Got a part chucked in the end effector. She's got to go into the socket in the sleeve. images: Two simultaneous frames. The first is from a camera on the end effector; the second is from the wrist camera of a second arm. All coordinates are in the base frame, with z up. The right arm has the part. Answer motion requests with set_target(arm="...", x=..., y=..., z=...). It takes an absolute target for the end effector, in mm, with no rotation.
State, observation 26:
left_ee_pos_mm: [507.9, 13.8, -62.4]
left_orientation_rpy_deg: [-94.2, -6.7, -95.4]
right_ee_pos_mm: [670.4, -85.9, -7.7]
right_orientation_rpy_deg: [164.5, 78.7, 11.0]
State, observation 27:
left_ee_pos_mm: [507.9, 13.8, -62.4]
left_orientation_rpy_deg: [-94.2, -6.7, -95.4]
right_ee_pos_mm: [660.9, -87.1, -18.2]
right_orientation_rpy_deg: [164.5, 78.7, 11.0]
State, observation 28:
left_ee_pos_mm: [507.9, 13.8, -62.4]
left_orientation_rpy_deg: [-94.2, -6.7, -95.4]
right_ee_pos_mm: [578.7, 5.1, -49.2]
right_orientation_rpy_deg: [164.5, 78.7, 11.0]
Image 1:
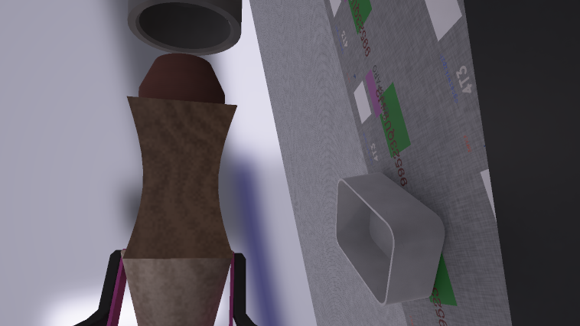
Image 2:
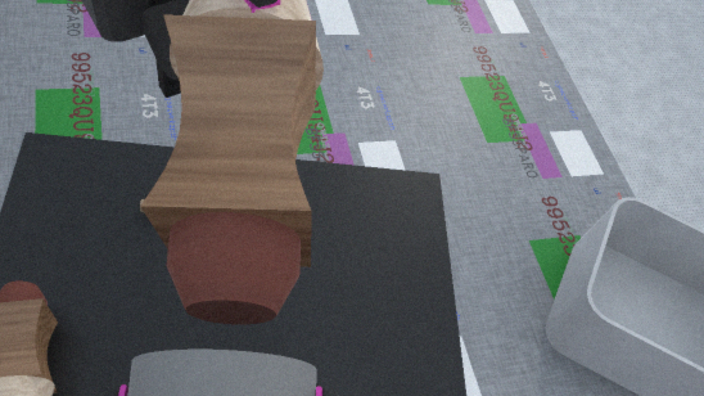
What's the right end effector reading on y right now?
5.1 mm
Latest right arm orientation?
[164.5, 78.7, 11.0]
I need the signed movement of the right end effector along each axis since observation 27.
[-82.2, 92.2, -31.0]
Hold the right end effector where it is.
set_target(arm="right", x=578.7, y=5.1, z=-49.2)
